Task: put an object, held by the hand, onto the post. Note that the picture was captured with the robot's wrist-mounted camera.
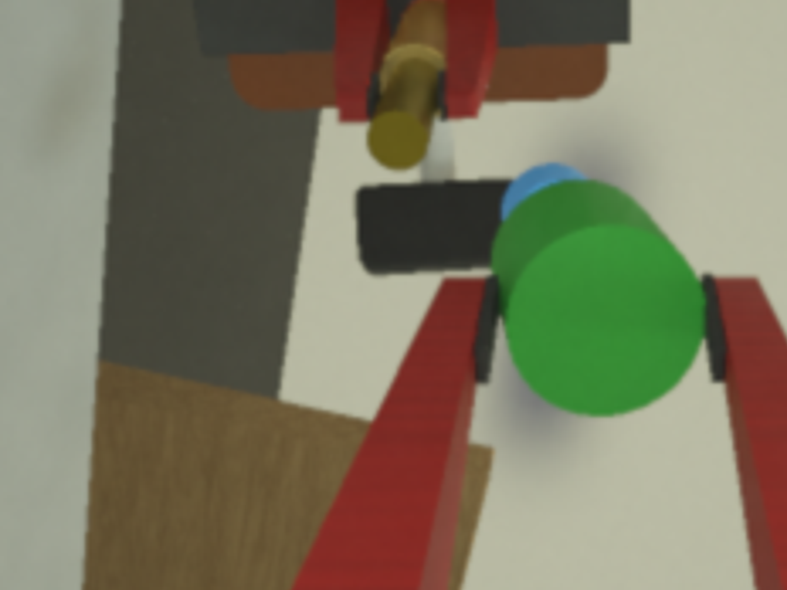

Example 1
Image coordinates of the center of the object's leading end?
(551, 211)

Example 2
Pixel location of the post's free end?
(397, 141)

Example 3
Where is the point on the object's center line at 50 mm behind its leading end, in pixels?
(587, 284)

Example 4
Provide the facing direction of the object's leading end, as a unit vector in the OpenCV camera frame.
[-0.17, -0.33, 0.93]

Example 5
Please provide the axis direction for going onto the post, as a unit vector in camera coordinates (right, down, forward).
[-0.07, -0.45, 0.89]

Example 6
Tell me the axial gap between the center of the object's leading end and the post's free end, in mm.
9.7 mm

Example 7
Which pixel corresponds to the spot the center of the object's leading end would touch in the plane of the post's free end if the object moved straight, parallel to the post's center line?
(549, 194)

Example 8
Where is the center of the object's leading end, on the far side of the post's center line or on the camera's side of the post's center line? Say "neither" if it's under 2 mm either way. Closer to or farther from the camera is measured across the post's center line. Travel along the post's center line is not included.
far side

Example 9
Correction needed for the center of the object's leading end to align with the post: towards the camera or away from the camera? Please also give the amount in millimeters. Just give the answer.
towards, 7.0 mm

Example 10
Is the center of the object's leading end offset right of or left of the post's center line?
right

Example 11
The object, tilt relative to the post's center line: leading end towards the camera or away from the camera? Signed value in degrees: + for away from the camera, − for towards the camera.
7.7
